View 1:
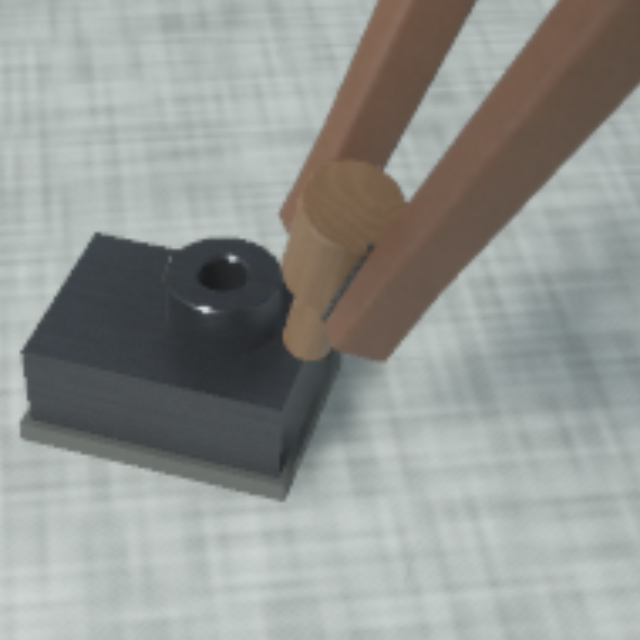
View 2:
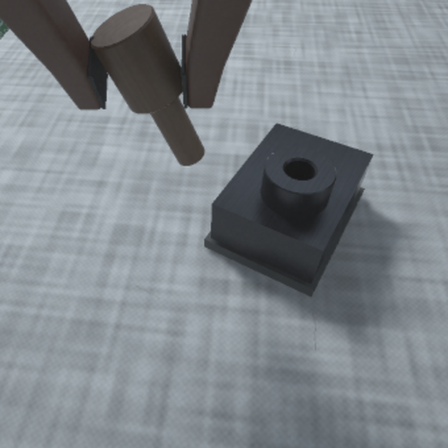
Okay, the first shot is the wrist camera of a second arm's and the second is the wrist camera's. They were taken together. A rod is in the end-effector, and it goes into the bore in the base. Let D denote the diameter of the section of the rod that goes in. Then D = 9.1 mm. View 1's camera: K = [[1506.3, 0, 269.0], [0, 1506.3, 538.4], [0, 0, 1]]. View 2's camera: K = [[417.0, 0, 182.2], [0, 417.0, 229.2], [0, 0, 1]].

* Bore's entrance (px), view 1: [223, 272]
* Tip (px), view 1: [308, 338]
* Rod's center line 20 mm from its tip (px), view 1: [327, 281]
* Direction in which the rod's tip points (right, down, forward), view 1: [-0.14, 0.35, 0.92]
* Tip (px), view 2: [191, 155]
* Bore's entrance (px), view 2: [300, 168]
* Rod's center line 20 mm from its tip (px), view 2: [163, 103]
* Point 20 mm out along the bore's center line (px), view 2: [312, 118]
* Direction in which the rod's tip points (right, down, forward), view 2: [0.39, 0.57, 0.72]
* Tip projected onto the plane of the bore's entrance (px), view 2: [191, 184]
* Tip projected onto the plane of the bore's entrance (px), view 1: [305, 388]
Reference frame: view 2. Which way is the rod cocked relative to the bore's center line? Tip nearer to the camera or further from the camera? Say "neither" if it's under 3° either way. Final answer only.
Further
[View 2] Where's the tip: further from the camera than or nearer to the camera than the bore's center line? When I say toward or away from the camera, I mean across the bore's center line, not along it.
Nearer
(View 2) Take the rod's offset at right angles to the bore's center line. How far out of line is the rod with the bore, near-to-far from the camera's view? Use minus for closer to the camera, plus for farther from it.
-12.9 mm
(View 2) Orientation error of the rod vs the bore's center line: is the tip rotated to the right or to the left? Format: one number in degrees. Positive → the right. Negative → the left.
21
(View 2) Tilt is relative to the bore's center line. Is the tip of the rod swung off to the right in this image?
Yes.
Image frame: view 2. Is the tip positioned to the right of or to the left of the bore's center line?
Left
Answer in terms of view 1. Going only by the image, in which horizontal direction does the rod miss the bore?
Rightward
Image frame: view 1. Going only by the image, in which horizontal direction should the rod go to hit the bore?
Leftward
